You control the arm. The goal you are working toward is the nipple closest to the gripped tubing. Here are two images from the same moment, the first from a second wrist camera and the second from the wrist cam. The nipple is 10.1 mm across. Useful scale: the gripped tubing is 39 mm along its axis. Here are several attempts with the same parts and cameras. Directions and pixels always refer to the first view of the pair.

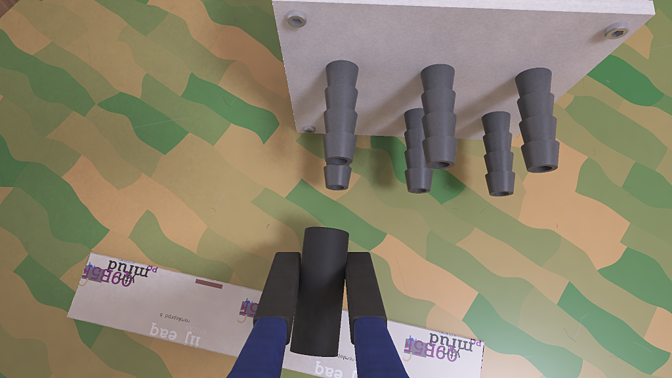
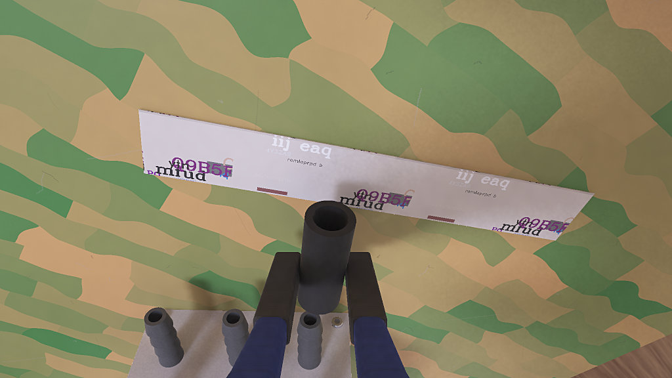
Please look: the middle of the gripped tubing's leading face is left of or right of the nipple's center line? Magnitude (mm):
left, 2.8 mm
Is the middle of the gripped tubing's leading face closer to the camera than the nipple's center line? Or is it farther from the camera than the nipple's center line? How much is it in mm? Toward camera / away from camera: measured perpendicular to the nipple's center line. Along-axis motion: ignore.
closer, 0.6 mm
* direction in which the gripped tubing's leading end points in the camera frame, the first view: [0.10, -0.96, 0.27]

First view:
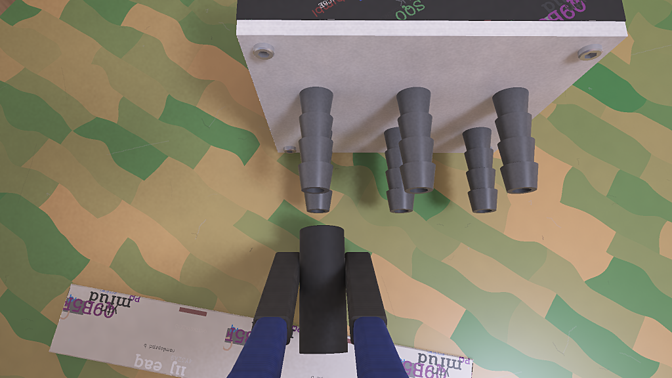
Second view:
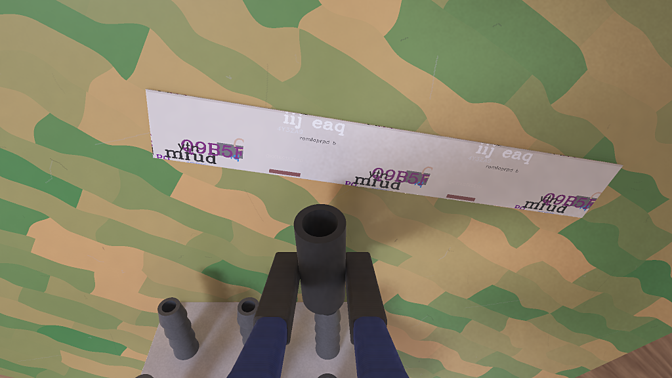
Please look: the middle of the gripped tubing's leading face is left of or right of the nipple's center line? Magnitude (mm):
right, 1.4 mm
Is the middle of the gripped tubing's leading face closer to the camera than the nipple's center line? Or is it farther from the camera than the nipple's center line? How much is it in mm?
closer, 0.2 mm
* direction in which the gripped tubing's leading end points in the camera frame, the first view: [-0.02, -0.95, 0.32]

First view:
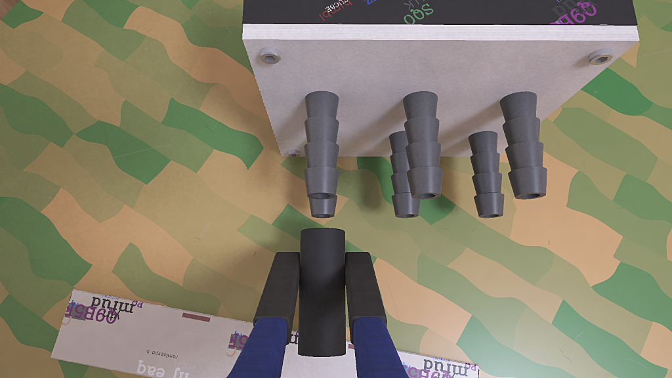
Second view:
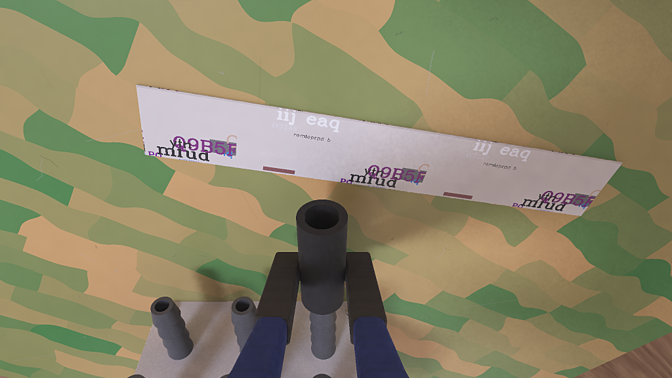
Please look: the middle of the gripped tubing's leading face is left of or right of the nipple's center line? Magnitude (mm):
0.0 mm
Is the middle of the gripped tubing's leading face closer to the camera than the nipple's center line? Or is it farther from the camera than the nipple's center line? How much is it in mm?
farther, 0.1 mm
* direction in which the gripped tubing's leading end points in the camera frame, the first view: [0.00, -0.97, 0.26]
